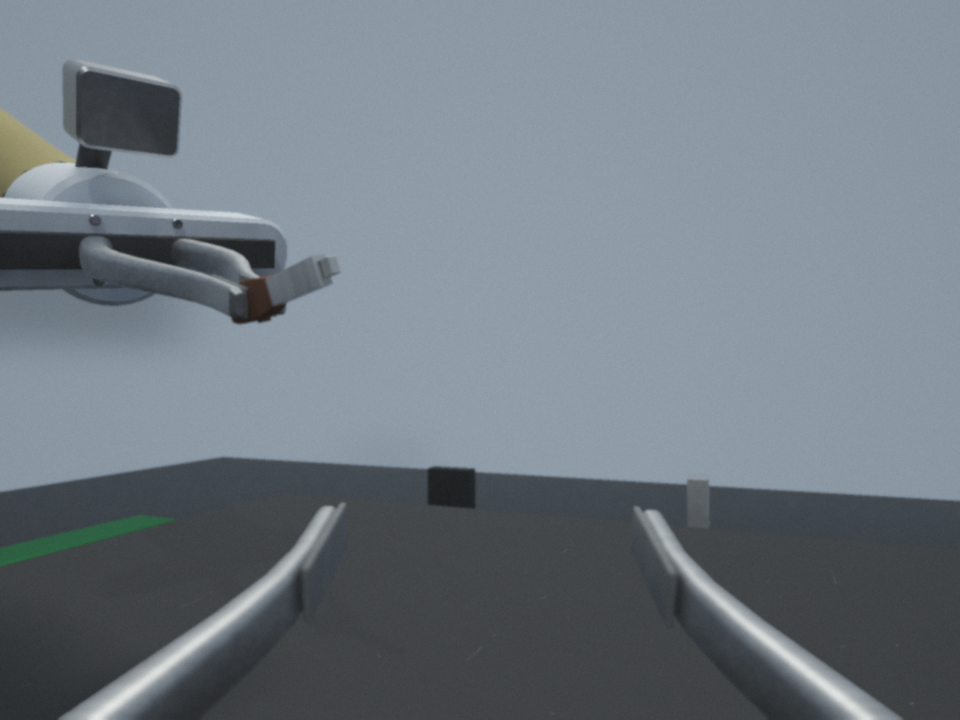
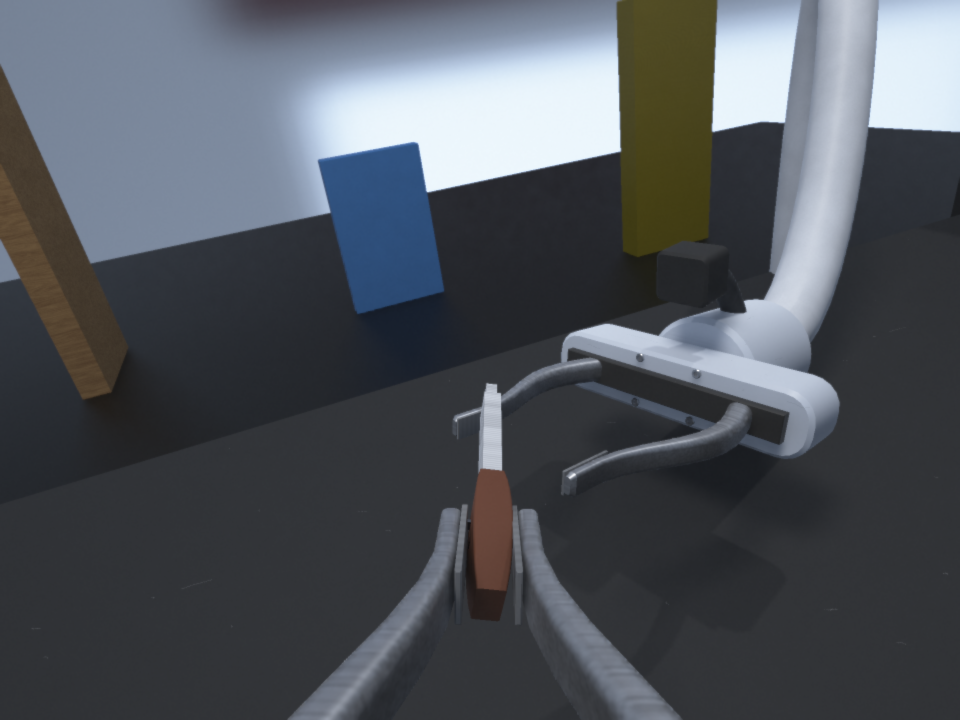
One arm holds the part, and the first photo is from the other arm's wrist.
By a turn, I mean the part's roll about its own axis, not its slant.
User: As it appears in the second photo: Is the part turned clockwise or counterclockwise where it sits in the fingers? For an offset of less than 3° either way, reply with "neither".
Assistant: Clockwise
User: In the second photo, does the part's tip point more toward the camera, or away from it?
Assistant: Away
